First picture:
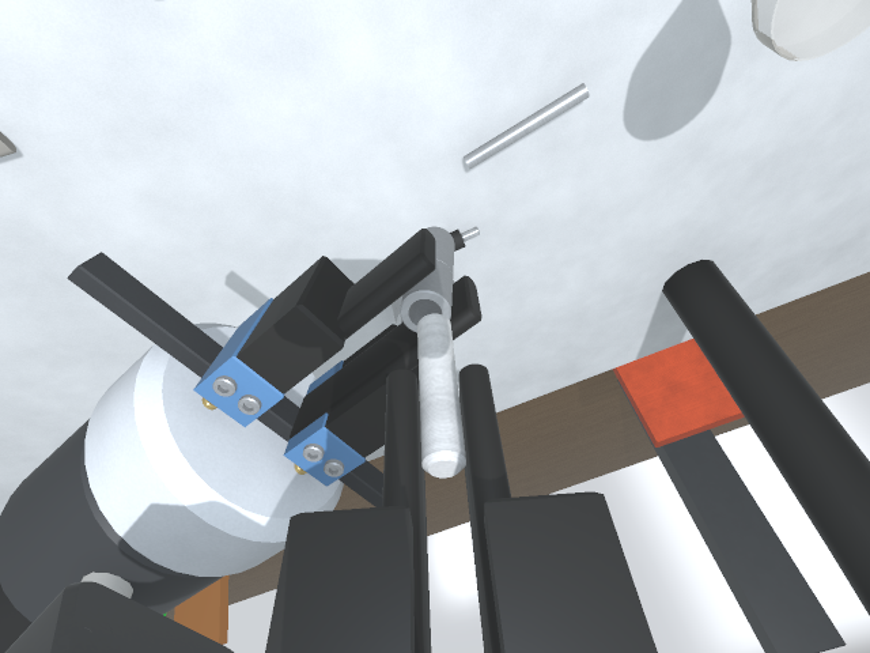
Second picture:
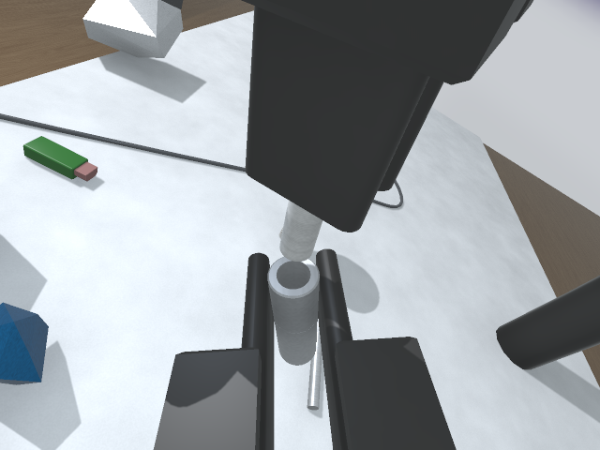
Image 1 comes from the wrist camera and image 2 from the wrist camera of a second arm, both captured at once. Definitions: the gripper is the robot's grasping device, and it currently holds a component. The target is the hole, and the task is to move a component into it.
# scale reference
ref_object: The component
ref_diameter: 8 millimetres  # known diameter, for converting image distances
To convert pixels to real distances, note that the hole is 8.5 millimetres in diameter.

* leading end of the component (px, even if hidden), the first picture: [434, 323]
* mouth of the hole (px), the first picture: [425, 313]
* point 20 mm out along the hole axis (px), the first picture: [418, 362]
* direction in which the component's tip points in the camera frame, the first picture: [-0.05, -0.66, 0.75]
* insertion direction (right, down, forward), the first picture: [0.06, -0.54, 0.84]
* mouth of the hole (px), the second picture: [293, 274]
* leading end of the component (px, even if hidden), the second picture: [295, 250]
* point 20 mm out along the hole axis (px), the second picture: [290, 217]
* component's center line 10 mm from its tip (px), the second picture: [302, 222]
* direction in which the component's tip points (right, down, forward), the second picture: [-0.17, 0.67, 0.72]
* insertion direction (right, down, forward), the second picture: [0.02, 0.69, 0.73]
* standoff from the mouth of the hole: 0.60 cm
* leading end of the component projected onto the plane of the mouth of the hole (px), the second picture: [296, 265]
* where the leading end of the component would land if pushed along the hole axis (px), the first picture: [435, 310]
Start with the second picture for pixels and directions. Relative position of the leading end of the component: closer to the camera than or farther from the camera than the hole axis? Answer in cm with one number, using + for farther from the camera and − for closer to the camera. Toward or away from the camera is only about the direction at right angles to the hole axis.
0.26
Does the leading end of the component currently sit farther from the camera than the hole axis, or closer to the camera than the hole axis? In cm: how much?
farther, 0.26 cm
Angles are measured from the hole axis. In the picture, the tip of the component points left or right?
left
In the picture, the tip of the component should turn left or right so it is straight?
right
